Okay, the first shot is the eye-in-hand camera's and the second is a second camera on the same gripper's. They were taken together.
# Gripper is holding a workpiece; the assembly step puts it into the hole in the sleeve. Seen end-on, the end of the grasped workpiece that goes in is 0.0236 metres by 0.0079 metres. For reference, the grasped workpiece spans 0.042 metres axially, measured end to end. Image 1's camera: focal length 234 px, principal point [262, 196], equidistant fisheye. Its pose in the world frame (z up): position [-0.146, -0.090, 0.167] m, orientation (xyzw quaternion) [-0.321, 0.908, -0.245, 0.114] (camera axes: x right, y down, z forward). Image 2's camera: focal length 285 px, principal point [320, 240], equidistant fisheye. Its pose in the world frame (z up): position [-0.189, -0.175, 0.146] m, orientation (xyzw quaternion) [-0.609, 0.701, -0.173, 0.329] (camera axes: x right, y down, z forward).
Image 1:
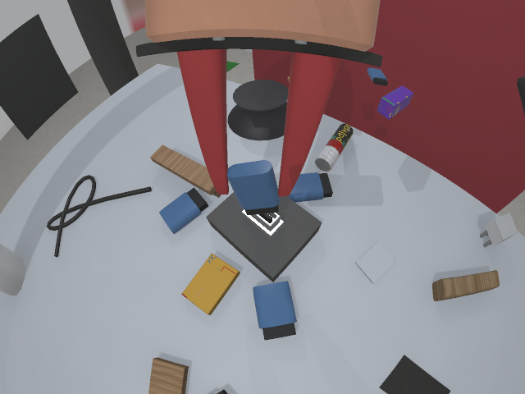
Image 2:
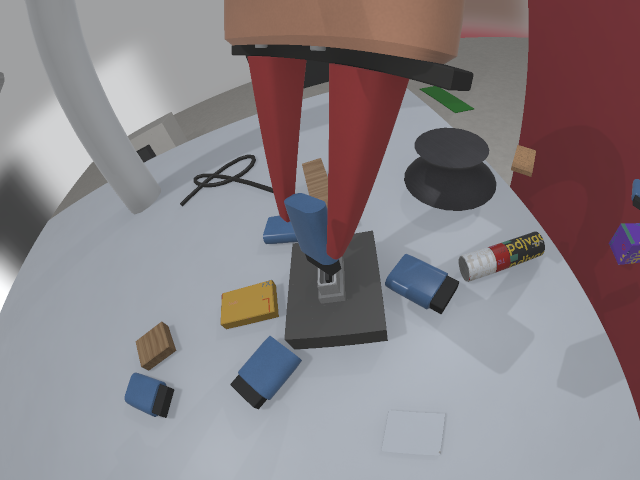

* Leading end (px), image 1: [262, 209]
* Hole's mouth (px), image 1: [261, 210]
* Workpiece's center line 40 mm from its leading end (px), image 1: [249, 171]
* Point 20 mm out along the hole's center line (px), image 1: [260, 196]
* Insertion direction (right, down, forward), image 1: [0.05, 0.52, 0.85]
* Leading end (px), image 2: [323, 264]
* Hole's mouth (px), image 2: [326, 266]
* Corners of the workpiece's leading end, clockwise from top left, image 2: [306, 260], [316, 253], [342, 268], [331, 276]
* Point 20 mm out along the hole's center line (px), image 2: [318, 245]
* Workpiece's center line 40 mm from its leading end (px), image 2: [304, 205]
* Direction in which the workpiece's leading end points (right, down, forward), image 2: [0.24, 0.78, 0.57]
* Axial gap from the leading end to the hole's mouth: 4.6 mm
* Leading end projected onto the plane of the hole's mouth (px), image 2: [325, 268]
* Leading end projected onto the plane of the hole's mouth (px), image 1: [262, 212]
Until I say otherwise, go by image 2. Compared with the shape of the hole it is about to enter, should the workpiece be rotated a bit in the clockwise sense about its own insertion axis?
Yes
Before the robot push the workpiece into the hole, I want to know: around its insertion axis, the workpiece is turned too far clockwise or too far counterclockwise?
Too far counterclockwise
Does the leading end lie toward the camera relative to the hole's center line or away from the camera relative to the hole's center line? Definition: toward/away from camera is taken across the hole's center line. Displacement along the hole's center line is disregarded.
Toward
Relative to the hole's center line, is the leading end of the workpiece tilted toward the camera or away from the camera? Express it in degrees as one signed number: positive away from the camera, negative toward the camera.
-11.3
